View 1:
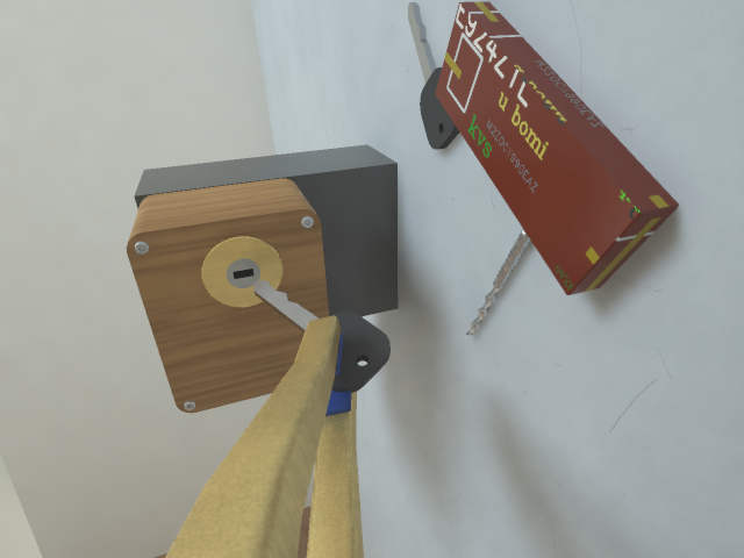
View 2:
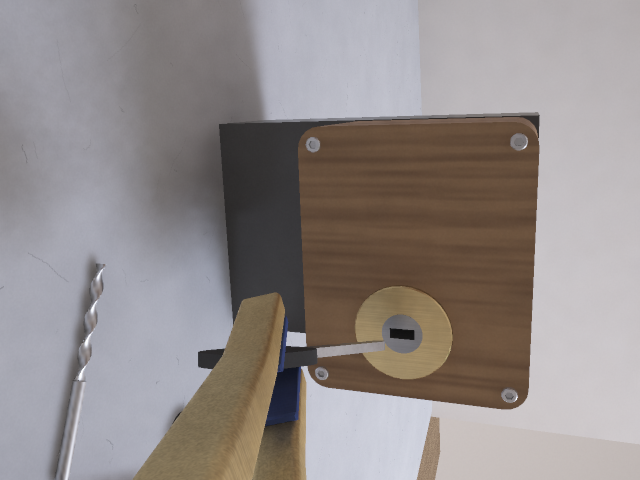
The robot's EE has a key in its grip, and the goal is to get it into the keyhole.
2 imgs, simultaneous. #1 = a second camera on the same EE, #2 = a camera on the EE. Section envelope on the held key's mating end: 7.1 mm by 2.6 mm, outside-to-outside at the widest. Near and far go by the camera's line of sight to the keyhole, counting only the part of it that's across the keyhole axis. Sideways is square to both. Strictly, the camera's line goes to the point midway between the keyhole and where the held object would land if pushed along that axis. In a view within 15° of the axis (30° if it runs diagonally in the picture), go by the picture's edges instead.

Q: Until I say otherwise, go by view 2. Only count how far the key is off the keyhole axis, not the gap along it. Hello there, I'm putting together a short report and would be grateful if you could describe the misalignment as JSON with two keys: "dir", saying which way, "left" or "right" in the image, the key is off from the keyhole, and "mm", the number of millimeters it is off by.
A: {"dir": "left", "mm": 3.6}

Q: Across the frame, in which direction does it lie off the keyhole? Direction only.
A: left

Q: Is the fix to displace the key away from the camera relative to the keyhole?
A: No

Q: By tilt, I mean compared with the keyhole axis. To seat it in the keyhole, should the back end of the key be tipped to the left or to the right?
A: right

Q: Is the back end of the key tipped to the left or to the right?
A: left

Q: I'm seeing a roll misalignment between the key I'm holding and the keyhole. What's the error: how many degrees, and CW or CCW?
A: 10° CCW

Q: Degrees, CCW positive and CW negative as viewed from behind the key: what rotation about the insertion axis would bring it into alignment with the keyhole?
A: -10°

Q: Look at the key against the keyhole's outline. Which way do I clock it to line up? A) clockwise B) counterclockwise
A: A
